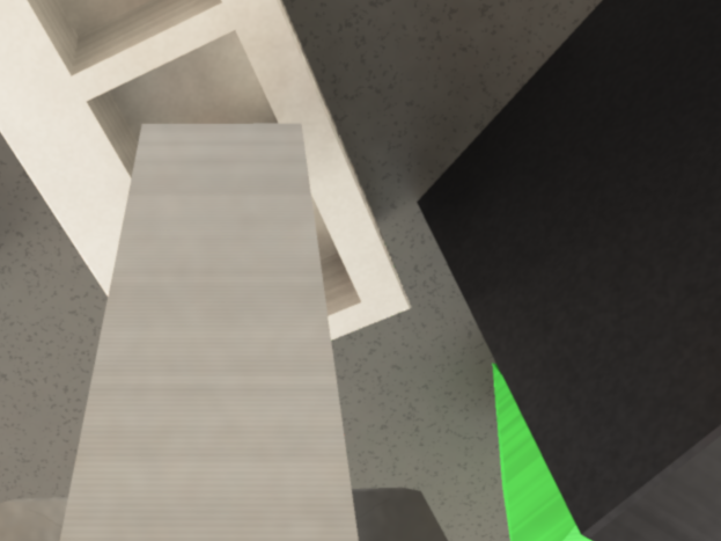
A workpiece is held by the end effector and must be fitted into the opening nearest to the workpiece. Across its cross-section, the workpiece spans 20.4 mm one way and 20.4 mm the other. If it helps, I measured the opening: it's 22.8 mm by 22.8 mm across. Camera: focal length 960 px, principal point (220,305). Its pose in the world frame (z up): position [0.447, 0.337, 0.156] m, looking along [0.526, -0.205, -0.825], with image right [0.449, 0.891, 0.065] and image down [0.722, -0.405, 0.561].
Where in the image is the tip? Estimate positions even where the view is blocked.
(222,192)
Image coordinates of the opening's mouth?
(195,135)
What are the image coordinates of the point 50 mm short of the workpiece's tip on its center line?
(215,449)
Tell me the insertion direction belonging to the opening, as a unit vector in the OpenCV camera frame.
[-0.06, -0.56, 0.83]
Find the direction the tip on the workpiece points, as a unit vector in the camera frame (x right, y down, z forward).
[0.01, -0.57, 0.82]
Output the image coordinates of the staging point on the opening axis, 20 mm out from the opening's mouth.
(202,201)
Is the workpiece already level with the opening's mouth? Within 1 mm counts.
no
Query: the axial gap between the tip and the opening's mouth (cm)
1.19 cm
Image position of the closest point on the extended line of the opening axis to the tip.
(199,172)
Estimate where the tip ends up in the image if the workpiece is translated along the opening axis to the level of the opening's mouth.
(216,154)
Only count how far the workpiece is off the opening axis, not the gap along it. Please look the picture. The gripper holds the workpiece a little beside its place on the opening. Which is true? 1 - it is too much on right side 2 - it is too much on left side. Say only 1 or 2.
1
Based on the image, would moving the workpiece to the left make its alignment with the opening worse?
No
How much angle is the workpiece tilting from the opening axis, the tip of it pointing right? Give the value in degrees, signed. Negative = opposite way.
4
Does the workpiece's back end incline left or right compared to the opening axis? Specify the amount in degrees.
left, 4 degrees
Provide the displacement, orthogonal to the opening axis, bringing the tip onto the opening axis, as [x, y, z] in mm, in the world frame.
[-4.1, -1.3, 0.0]
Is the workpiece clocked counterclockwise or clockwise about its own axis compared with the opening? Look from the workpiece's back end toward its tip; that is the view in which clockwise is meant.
clockwise
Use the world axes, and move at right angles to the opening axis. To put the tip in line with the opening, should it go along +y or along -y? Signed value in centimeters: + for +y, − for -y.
-0.13
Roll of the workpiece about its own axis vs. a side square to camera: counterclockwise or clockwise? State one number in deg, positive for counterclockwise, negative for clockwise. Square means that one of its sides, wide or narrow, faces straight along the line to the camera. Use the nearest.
2
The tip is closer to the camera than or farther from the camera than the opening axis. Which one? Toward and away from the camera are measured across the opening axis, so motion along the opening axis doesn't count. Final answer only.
farther
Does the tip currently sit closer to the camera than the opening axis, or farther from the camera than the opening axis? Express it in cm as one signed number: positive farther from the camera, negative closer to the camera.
0.34
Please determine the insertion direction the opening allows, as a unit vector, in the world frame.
[0.00, 0.00, -1.00]
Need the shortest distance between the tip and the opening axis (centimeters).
0.43 cm
